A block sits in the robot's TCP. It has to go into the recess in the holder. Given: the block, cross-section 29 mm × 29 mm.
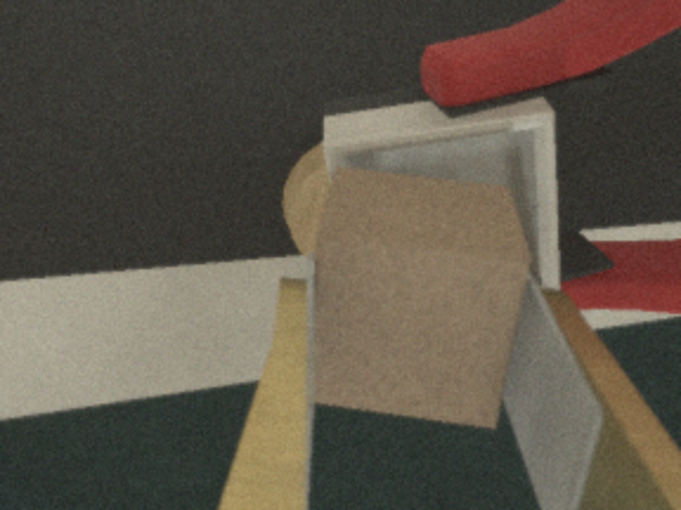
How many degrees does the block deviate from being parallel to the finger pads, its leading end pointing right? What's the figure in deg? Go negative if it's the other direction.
8

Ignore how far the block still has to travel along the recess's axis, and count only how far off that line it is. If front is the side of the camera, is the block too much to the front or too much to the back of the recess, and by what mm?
Too much to the back, 0.8 mm.

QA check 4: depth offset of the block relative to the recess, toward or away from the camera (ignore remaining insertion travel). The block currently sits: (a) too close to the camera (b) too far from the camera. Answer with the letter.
b

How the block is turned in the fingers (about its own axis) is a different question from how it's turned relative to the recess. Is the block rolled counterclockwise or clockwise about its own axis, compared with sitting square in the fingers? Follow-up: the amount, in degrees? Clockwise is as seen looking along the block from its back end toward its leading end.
Clockwise, 1 deg

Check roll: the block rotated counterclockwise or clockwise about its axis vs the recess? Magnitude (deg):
Clockwise, 14 deg

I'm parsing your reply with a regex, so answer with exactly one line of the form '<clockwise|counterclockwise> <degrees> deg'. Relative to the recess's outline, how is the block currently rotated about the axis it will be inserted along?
clockwise 14 deg

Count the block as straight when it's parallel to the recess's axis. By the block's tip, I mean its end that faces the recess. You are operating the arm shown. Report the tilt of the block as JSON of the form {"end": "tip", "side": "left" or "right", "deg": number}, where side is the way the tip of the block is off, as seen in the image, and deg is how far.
{"end": "tip", "side": "right", "deg": 5}

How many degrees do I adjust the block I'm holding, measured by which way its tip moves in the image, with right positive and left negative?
-5°

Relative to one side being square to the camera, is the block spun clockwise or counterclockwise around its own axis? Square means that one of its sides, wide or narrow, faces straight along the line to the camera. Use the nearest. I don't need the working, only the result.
Clockwise

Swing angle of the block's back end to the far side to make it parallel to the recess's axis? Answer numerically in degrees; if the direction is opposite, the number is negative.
6

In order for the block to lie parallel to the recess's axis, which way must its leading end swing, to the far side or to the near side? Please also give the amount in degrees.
Near side, 6 deg

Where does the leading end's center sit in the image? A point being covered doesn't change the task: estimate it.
(411, 250)

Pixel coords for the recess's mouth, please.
(448, 228)

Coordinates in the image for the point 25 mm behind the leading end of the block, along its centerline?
(410, 333)

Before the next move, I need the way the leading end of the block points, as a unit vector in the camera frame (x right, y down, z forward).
[0.12, -0.35, 0.93]

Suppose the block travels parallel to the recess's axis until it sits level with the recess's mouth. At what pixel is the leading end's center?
(409, 240)

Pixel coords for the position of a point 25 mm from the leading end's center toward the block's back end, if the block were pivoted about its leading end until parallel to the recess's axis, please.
(429, 344)
